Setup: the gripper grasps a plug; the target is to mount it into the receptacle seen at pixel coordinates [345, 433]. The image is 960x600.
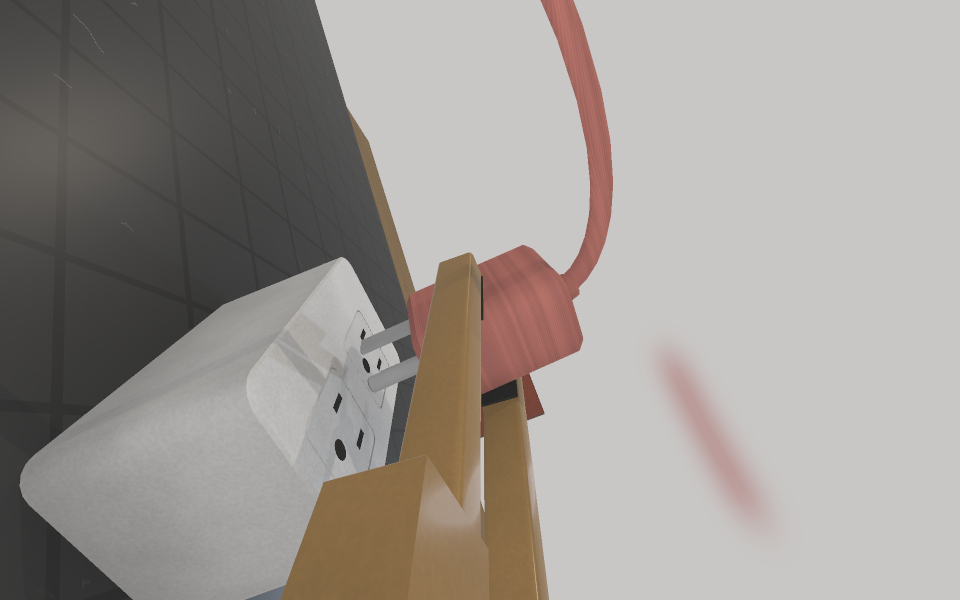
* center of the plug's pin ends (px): [370, 373]
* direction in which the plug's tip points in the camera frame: [-0.92, 0.40, -0.03]
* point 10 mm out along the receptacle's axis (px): [381, 420]
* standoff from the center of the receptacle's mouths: 5.8 mm
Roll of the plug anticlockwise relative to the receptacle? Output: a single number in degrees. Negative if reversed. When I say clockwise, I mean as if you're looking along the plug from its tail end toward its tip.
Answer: 6
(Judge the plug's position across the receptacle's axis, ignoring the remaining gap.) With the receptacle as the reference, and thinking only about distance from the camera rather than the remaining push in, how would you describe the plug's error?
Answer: Further from the camera than the target
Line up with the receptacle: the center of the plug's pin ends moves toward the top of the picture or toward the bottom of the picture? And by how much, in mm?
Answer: down, 12.7 mm
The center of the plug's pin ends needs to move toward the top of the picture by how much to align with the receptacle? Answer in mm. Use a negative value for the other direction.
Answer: -12.7
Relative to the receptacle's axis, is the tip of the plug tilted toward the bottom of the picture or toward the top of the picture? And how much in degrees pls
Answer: down, 3°
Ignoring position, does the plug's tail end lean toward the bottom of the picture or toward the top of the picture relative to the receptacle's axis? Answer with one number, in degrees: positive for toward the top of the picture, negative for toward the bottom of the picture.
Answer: 3
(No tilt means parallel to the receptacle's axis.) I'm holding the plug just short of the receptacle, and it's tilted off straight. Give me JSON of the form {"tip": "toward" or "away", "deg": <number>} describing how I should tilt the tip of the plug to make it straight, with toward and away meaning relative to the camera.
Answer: {"tip": "away", "deg": 4}
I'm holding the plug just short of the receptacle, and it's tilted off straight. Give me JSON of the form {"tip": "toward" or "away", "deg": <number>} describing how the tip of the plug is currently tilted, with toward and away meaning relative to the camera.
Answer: {"tip": "toward", "deg": 4}
